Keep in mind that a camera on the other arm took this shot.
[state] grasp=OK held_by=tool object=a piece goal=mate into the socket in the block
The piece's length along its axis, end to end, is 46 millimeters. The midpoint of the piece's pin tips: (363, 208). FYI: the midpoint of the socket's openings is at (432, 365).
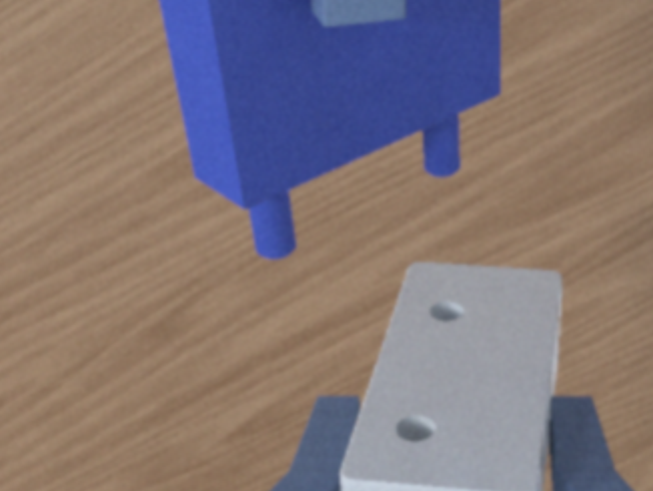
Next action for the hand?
Tilt the piece's rear end 3° farther from the camera, pivoting on its leading end. Turn it 39° counterclockwise, as seen from its rear end. Shift the piece 8.6 mm right and 1.3 mm closer to the camera. Then push it straight in.
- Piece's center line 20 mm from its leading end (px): (351, 72)
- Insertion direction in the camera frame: [0.00, 0.81, 0.58]
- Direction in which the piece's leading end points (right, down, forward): [0.01, 0.78, 0.62]
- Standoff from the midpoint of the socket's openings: 26.8 mm
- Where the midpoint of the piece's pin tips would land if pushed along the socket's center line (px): (375, 363)
